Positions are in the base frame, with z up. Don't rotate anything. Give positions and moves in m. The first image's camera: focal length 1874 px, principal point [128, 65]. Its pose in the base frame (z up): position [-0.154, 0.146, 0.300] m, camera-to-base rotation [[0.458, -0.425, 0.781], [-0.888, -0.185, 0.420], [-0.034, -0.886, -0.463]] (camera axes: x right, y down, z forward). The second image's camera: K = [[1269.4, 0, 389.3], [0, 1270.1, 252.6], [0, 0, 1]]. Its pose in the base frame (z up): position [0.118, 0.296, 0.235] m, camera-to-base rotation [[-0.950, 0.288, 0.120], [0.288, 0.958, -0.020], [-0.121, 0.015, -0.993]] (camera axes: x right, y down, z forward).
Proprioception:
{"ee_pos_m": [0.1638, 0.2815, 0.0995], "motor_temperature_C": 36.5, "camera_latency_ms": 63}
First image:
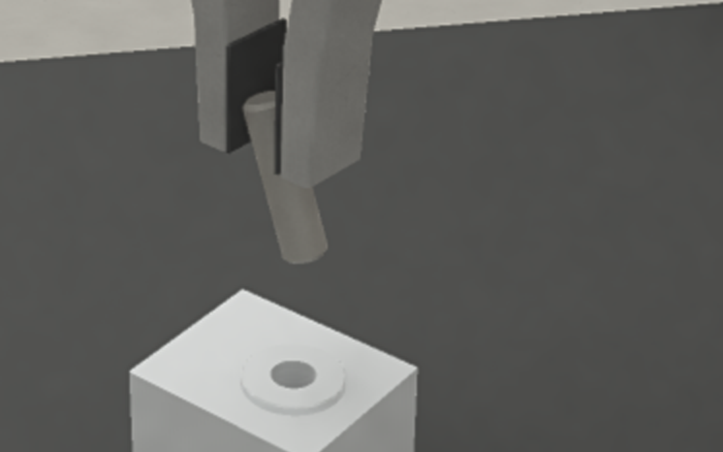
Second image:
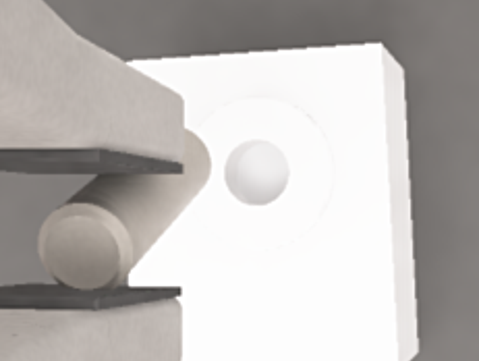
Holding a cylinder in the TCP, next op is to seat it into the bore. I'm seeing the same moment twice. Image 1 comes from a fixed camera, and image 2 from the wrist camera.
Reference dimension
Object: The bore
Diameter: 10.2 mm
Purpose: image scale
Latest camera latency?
63 ms
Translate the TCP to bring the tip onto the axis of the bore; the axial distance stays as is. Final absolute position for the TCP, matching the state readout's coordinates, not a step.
[0.1602, 0.2828, 0.0995]
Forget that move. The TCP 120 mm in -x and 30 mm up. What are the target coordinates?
[0.0438, 0.2815, 0.1295]
